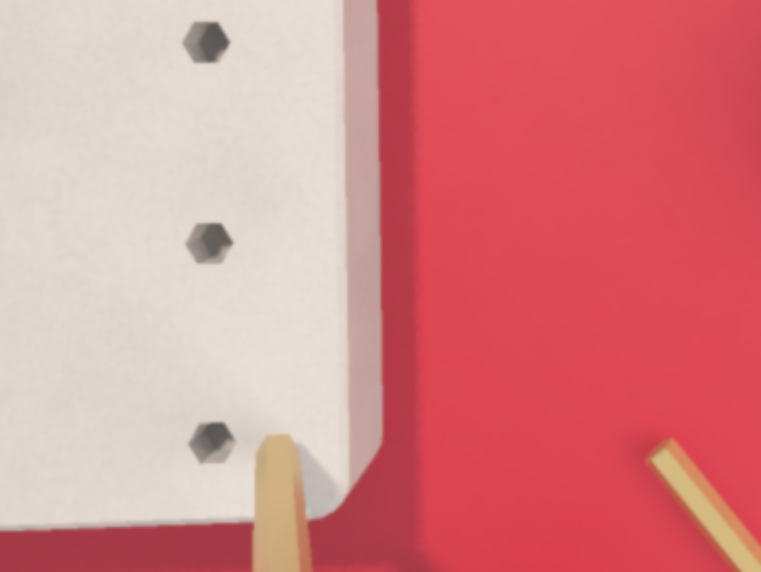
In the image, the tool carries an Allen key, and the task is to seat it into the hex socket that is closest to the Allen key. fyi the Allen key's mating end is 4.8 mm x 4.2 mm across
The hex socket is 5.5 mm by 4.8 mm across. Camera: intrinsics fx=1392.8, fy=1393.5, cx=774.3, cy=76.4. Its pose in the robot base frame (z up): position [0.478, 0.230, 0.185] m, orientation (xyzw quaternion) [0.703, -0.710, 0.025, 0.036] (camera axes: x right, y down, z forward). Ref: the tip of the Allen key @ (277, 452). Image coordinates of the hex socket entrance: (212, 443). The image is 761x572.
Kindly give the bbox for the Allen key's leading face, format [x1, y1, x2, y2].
[256, 433, 298, 471]
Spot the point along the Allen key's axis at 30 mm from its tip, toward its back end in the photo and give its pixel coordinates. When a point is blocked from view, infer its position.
(281, 534)
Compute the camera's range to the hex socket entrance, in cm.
17.8 cm
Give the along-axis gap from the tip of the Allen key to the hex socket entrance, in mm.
2.8 mm
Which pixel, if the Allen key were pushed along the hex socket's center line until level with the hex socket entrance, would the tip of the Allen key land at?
(284, 445)
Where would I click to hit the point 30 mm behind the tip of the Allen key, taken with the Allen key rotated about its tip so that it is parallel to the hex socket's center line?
(190, 544)
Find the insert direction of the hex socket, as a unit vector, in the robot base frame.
[0.00, 0.00, -1.00]
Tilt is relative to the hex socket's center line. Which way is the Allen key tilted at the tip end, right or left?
Left
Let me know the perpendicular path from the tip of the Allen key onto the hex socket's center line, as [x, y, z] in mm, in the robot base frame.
[0.5, 8.0, 0.0]
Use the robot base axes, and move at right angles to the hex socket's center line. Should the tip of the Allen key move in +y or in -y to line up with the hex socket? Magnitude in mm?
+y, 8.0 mm
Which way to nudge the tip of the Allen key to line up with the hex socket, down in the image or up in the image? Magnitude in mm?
Up, 0.5 mm
